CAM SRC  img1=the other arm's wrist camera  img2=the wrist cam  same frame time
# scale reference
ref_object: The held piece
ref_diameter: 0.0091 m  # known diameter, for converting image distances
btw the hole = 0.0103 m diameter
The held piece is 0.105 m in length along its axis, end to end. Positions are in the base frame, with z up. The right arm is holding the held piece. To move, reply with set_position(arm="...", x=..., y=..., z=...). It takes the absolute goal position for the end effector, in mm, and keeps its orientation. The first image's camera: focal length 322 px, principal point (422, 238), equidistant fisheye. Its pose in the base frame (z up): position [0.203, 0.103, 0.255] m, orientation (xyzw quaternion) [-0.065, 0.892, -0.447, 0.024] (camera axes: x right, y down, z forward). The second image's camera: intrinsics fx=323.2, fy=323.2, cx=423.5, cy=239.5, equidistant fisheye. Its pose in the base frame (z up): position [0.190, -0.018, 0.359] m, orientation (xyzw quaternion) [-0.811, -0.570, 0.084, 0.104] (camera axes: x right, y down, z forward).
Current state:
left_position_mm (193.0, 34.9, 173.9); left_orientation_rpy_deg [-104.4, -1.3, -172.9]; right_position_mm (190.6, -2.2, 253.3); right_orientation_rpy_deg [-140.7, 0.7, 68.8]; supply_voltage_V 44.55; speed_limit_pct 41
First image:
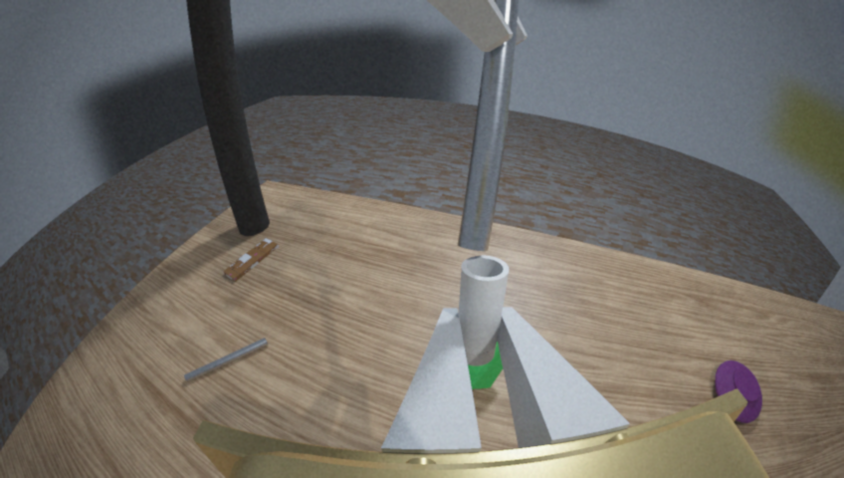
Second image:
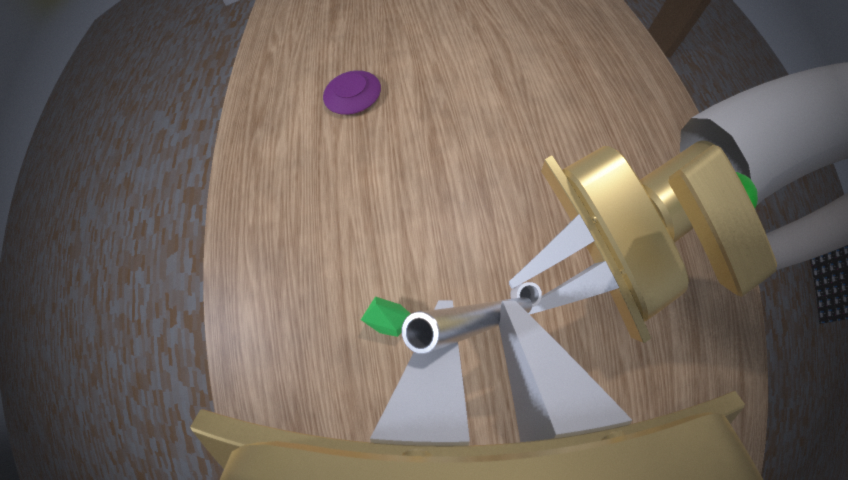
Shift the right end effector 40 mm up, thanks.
set_position(arm="right", x=190.6, y=-2.2, z=293.3)

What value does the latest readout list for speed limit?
41%
